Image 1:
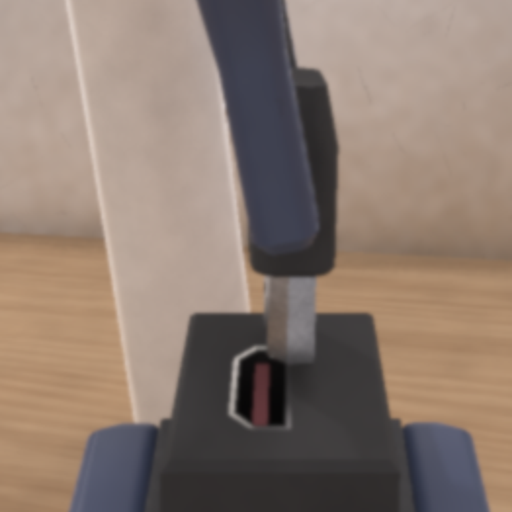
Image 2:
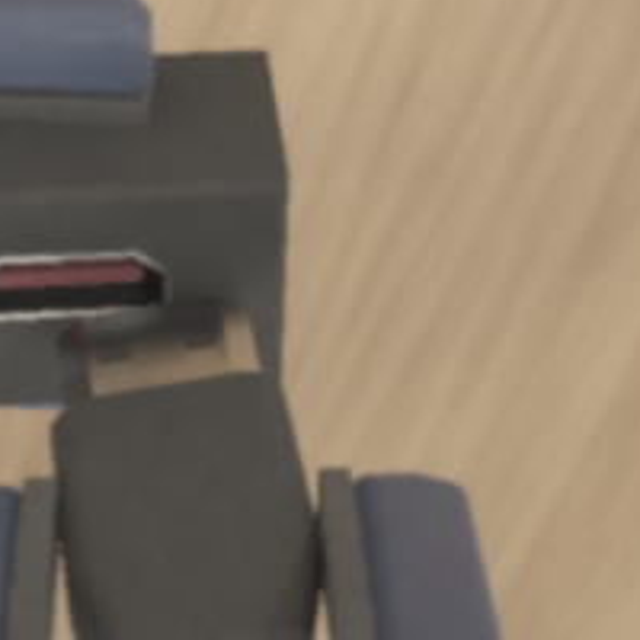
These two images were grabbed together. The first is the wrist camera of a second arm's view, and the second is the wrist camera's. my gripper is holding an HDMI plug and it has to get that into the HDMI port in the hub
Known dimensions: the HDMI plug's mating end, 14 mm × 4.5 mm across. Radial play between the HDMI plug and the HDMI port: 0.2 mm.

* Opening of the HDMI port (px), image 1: (261, 385)
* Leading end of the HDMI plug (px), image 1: (286, 337)
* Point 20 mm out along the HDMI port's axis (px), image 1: (262, 190)
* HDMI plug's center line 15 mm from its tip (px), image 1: (290, 194)
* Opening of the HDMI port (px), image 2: (66, 285)
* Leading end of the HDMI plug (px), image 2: (151, 325)
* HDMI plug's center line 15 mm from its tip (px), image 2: (181, 498)
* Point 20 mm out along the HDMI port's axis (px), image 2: (68, 516)
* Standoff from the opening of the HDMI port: 2 mm
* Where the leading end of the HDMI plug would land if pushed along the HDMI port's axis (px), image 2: (149, 306)
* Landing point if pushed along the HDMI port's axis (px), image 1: (286, 354)
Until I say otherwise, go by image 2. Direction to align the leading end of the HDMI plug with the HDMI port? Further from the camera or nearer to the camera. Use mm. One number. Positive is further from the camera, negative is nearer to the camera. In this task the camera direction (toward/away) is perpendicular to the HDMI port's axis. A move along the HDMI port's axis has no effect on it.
-3
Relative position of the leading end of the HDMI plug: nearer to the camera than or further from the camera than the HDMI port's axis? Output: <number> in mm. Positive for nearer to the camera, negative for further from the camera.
-3
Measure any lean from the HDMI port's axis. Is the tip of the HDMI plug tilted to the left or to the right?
The tip is tilted to the left.
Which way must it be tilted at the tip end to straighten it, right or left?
right
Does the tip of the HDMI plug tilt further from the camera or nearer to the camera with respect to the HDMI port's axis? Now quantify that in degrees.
1 degree nearer
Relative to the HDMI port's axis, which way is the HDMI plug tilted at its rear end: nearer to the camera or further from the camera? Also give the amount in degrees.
1 degree further
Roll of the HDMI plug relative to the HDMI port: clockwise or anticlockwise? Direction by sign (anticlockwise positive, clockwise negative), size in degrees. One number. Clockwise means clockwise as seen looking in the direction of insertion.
3
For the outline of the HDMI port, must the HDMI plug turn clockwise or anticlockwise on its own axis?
Clockwise
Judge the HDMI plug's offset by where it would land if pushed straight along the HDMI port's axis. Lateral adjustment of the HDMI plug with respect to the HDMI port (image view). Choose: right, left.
Left
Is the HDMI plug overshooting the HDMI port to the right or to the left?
right
